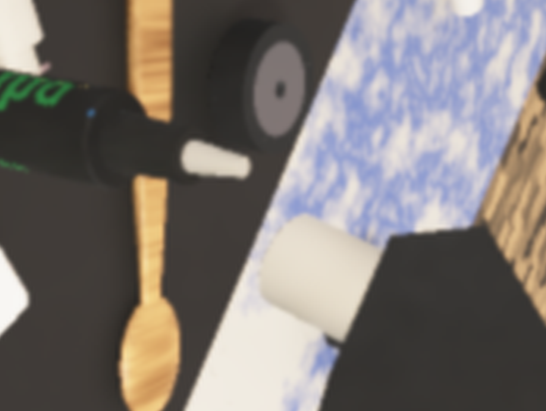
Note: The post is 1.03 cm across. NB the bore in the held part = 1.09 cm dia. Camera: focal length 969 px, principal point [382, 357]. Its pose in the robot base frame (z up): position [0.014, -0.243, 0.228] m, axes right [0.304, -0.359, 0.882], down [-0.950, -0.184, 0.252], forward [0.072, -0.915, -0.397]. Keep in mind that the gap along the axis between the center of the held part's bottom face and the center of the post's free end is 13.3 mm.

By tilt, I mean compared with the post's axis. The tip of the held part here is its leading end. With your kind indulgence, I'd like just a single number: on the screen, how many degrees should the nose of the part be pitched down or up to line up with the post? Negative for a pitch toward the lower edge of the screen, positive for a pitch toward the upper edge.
-11.4°
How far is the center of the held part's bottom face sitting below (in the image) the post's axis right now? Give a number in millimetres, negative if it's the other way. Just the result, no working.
12.0
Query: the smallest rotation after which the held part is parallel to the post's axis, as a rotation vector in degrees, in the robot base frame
[-3, 11, 0]
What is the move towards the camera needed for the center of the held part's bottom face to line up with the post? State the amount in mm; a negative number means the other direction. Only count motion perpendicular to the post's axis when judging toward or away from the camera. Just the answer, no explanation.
-3.4
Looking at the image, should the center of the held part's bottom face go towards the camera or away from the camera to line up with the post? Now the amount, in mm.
Away, 3.4 mm
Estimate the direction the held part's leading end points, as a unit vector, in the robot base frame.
[0.19, 0.06, -0.98]
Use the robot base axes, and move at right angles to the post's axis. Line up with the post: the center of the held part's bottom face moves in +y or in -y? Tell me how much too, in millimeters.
-y, 0.8 mm
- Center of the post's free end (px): [243, 167]
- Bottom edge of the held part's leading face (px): [270, 302]
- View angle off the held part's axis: 61.9°
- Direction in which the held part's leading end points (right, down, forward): [-0.83, -0.44, 0.35]
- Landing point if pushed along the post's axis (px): [216, 240]
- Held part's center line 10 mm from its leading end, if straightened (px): [345, 272]
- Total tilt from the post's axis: 11.5°
